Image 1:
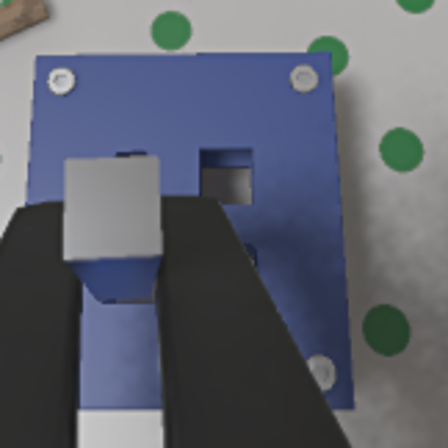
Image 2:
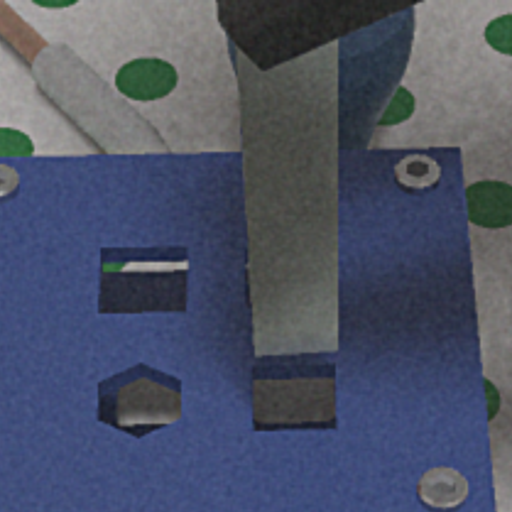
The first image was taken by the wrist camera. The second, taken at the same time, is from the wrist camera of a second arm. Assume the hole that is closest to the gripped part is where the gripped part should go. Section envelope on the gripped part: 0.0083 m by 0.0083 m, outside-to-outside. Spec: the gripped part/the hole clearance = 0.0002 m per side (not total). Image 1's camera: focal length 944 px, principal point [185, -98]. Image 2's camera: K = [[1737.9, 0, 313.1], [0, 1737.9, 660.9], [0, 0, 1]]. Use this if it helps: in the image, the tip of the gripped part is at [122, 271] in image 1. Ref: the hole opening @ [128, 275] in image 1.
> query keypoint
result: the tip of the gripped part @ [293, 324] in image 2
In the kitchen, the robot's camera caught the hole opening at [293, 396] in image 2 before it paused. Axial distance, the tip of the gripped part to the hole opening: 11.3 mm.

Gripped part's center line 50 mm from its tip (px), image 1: [117, 238]
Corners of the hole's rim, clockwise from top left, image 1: [104, 248], [154, 248], [154, 303], [102, 303]
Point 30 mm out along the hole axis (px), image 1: [109, 262]
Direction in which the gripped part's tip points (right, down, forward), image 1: [-0.05, 0.43, 0.90]
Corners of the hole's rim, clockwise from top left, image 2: [252, 365], [333, 363], [336, 428], [252, 430]
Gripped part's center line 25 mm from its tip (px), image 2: [287, 117]
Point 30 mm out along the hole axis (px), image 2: [289, 187]
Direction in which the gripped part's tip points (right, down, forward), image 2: [0.01, 0.58, 0.82]
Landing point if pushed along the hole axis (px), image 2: [294, 395]
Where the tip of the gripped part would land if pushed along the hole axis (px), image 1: [129, 276]
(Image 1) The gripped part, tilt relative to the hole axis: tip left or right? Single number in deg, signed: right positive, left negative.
-5
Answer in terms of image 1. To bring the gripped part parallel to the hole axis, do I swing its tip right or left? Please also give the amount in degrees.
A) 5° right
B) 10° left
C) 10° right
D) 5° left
A
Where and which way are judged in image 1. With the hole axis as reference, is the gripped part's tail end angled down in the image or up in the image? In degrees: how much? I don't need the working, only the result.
0°
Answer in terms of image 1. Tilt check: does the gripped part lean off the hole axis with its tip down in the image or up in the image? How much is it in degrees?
0°
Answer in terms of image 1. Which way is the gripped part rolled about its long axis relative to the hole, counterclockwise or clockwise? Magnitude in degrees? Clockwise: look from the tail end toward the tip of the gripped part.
Counterclockwise, 3°
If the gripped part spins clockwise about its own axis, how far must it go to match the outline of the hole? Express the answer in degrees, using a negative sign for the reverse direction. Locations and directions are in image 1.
3
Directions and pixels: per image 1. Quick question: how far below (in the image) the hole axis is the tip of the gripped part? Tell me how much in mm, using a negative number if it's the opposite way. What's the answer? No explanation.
0.1
